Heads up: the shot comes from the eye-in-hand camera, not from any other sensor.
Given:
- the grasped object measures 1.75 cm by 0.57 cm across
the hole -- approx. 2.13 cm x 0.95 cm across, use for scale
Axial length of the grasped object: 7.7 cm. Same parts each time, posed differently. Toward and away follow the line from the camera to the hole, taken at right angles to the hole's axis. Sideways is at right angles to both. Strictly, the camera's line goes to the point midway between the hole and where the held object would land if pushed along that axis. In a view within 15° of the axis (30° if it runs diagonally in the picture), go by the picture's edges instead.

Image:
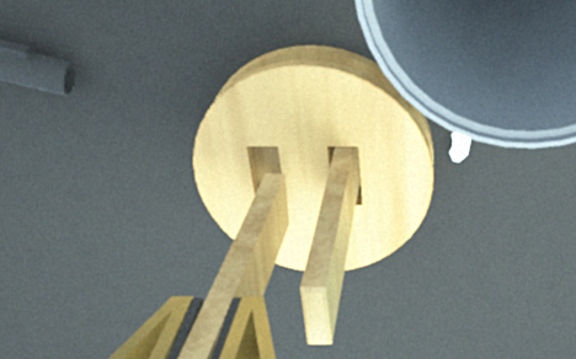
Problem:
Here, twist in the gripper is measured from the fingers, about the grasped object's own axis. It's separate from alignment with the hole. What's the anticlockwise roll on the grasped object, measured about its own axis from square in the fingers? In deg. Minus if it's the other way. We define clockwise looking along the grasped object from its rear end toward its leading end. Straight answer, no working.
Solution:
-2
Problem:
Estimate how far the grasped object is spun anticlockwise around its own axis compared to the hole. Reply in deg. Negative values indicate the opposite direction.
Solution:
-2
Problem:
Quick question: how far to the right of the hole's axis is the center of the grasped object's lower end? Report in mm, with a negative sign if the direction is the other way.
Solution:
5.4
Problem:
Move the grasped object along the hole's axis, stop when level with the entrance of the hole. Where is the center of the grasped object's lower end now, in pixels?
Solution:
(283, 182)

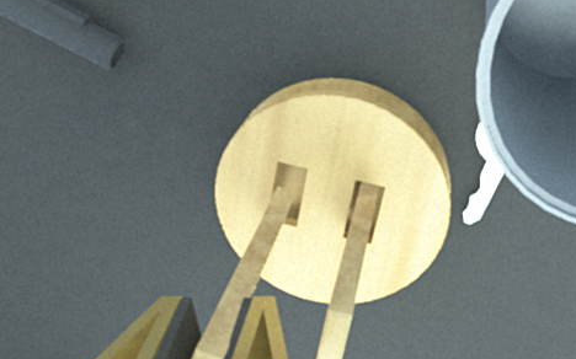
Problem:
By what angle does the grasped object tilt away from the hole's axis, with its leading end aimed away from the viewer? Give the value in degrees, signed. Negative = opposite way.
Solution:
0
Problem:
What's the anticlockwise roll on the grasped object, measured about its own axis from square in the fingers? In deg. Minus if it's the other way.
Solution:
-25
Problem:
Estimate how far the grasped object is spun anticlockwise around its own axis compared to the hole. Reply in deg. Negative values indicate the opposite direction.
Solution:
-11
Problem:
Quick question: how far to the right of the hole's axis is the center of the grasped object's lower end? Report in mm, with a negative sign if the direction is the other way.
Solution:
-0.5
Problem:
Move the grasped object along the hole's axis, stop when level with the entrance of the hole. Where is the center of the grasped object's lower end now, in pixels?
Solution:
(283, 200)

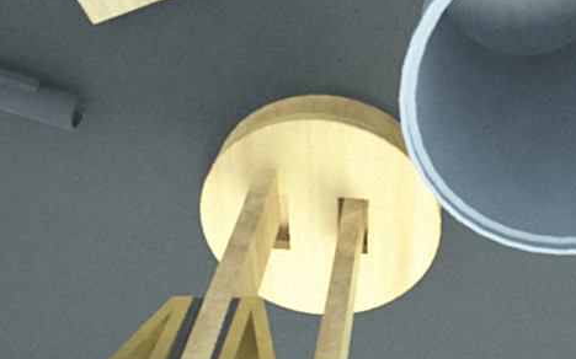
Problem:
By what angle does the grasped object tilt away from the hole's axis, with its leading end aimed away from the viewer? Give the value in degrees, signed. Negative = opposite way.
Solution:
0
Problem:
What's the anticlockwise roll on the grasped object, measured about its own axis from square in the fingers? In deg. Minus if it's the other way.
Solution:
-2
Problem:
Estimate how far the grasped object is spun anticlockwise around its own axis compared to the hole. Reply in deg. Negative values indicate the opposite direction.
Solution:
2
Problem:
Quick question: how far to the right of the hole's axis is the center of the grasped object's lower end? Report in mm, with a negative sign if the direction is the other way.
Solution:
-3.9
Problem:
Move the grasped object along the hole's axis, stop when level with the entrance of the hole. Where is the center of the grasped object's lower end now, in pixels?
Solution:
(270, 191)

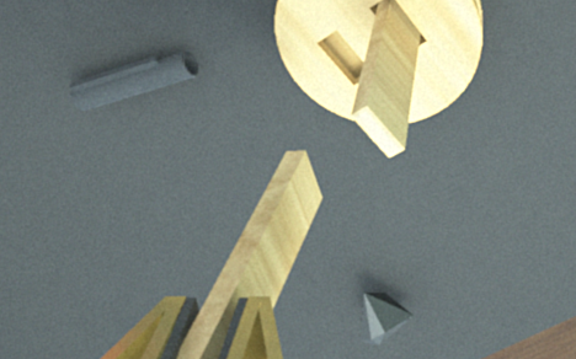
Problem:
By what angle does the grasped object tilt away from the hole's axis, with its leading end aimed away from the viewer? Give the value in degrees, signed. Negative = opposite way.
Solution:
-3
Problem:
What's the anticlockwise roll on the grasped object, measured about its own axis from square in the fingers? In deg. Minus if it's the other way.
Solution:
10
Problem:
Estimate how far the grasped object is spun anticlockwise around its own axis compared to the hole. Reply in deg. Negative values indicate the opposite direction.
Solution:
-25
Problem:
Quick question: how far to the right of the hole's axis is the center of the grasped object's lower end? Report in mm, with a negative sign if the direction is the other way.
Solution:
-1.8
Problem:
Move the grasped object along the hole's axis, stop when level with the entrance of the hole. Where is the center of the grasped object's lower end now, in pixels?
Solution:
(341, 54)
